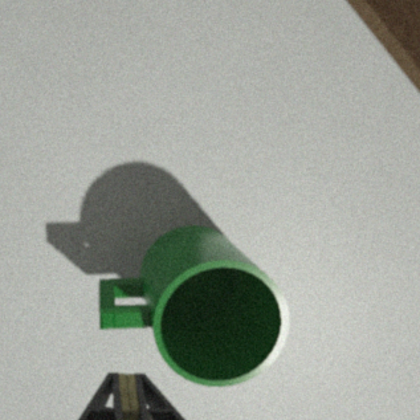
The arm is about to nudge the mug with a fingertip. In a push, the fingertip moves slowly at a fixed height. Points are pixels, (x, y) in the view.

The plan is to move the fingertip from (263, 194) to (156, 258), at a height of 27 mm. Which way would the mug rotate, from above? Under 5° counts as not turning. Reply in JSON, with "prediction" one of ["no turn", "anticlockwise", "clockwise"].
{"prediction": "anticlockwise"}
